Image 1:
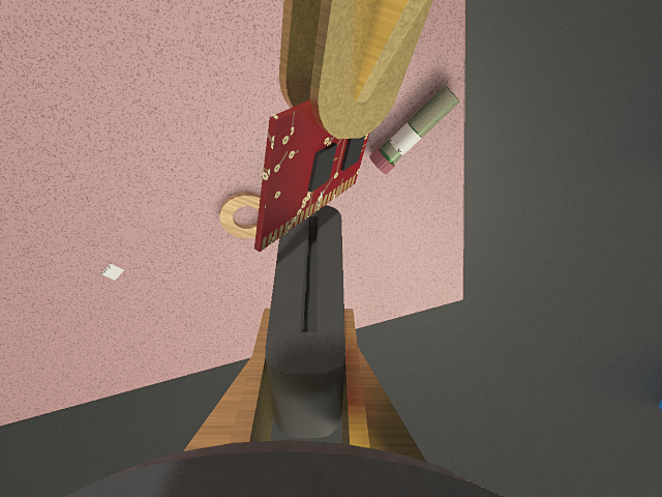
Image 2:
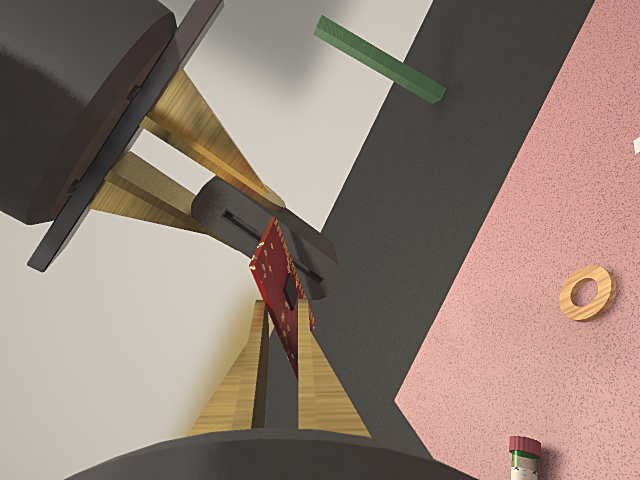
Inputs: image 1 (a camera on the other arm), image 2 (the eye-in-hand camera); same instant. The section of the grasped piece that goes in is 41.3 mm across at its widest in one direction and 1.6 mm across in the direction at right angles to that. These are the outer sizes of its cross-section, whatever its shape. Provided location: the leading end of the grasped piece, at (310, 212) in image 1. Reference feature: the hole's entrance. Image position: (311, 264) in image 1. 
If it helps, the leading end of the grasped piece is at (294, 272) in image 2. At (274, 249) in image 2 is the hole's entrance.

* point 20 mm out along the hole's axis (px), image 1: (310, 200)
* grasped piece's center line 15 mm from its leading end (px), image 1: (321, 163)
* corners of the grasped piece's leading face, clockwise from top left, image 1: (254, 249), (350, 181), (354, 184), (259, 252)
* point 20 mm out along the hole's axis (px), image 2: (271, 269)
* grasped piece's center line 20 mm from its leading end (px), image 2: (285, 305)
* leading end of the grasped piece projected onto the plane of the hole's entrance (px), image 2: (294, 262)
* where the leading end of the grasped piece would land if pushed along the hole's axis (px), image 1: (311, 242)
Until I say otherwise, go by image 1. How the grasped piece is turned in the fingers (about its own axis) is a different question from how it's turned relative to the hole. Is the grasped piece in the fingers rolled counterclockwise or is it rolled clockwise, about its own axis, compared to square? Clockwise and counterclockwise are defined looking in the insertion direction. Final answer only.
counterclockwise
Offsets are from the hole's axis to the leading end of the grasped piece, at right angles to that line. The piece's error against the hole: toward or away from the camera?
Away
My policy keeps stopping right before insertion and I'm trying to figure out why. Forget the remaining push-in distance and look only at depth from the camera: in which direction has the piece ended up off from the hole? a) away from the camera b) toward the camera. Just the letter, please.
a
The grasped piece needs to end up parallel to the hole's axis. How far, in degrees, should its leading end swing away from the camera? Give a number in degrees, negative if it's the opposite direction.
-1
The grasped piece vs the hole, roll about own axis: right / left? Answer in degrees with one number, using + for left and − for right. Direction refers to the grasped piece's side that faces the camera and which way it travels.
+35
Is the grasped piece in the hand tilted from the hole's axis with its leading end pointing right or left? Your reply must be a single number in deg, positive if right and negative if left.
-10
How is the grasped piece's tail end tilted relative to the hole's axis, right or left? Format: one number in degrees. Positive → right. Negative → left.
+10
